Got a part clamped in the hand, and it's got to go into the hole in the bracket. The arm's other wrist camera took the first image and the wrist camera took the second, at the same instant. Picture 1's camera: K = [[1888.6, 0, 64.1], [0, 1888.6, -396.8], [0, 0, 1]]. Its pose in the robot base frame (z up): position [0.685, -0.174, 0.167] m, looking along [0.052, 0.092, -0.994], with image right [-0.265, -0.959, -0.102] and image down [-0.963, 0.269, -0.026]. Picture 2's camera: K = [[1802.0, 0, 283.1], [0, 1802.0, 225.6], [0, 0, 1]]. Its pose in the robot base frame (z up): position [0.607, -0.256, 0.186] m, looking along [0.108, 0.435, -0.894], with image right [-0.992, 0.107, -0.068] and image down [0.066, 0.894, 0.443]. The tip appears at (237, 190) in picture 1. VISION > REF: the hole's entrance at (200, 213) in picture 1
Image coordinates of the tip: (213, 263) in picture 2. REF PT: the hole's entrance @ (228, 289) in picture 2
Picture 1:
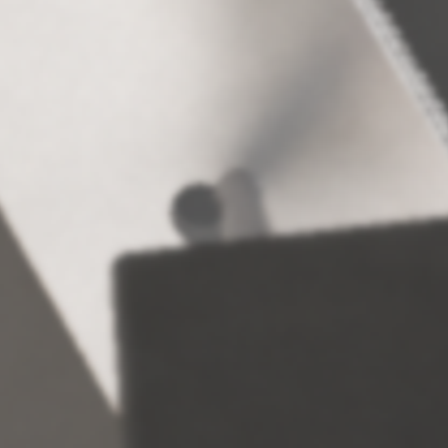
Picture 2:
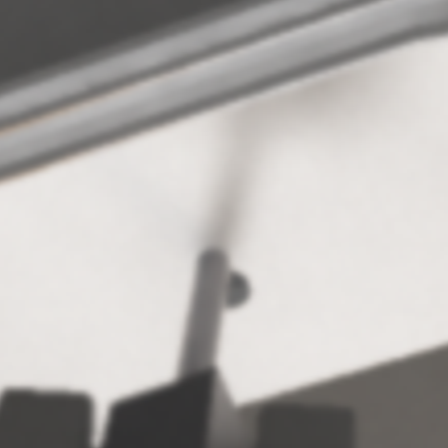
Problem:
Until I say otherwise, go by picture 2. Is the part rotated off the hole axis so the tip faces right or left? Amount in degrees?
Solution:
left, 1 deg

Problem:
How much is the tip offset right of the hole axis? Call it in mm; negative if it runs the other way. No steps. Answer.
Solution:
-2.4

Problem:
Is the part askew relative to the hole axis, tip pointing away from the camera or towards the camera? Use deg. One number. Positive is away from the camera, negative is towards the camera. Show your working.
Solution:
Tip at (213, 263)
30 mm back along its center line: (195, 371)
If it were straight, that would be at (184, 395)
The difference has a component of 25.2 px towards the camera
At about 8.14 px/mm, that's 25.2 / 8.14 = 3.1 mm
Its rear end leans asin(3.1 / 30) = 6° that way, so its tip points away from the camera
Answer: 6

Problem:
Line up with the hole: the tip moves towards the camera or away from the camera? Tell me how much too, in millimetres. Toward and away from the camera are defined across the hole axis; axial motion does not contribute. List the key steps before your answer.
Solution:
Picture 2: tip at (213, 263), hole at (228, 289)
Picture 1: tip at (237, 190), hole at (200, 213)
Let g be the gap along the axis, d the offset away from picture 2's camera, and s the offset to the right in picture 2
s ≈ -2.4 mm
In picture 2 it looks -2.7 mm out along the axis: 0.48 g + 0.88 d + 0.01 s = -2.7
In picture 1 it looks 3.1 mm across the axis (right is positive): -1.0 d + 0.07 s = 3.1
Solving: g = 0.4 mm, d = -3.3 mm
Answer: away, 3.3 mm
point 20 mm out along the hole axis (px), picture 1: (192, 288)
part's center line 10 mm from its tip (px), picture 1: (248, 227)
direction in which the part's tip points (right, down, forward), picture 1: [0.00, 0.00, 1.00]
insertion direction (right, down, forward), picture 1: [0.10, 0.03, 0.99]
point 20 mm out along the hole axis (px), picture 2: (211, 374)
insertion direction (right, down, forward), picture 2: [0.07, -0.44, 0.89]
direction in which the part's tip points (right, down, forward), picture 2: [0.03, -0.36, 0.93]
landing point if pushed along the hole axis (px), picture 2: (213, 262)
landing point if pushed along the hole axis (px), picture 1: (237, 189)

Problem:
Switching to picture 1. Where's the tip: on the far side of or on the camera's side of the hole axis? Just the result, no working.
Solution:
camera's side

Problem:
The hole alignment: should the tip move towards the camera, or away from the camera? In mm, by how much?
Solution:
away, 2.5 mm
